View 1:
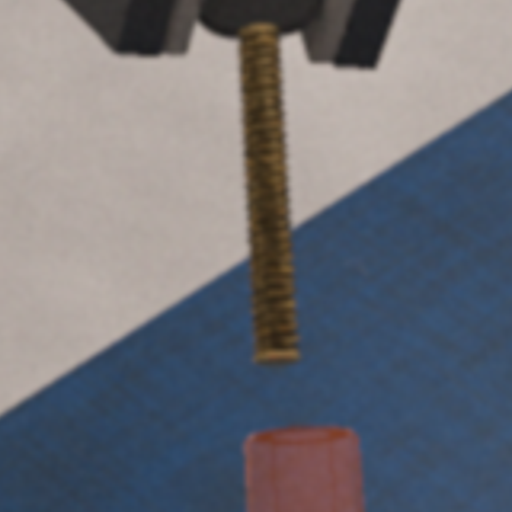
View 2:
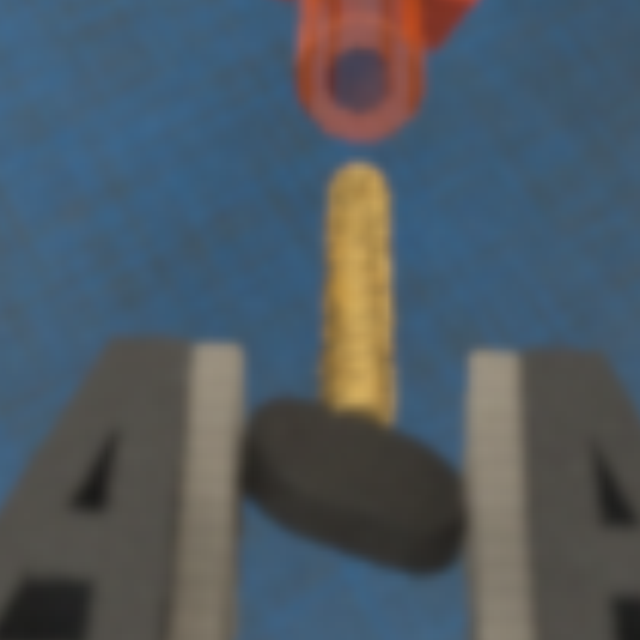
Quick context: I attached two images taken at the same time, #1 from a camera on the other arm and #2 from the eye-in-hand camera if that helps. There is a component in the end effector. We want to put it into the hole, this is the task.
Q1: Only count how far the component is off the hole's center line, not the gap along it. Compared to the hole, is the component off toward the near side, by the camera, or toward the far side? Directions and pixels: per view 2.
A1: Toward the far side, 4.8 mm.
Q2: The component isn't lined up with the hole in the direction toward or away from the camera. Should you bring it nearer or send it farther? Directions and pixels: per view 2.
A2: Nearer
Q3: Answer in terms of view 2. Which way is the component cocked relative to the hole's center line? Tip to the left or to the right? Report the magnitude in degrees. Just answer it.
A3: 0.0°
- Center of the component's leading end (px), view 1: x=277, y=362
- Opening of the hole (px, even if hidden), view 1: x=301, y=435
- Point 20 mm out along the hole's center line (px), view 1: x=286, y=187
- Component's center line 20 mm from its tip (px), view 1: x=264, y=128
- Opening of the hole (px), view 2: x=359, y=80
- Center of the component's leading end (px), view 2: x=359, y=193
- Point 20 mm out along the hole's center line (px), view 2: x=357, y=210
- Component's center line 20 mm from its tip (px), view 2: x=356, y=349
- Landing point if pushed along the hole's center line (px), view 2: x=359, y=150
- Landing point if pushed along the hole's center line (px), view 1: x=281, y=446
